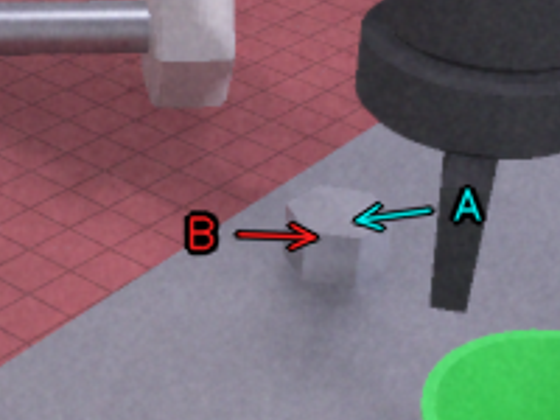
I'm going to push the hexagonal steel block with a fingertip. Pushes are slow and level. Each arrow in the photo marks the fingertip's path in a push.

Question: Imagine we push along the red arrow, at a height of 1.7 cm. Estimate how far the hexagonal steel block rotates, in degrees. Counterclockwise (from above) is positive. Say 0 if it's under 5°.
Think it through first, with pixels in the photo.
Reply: The push goes from (238, 234) to (313, 237).
In the photo, it goes mostly right.
The center of mass is at (336, 235). Projected to the push's height, it's at (338, 222).
The push's line passes below the center of mass.
Pushing right, below the center of mass, turns it counterclockwise.
Answer: 19
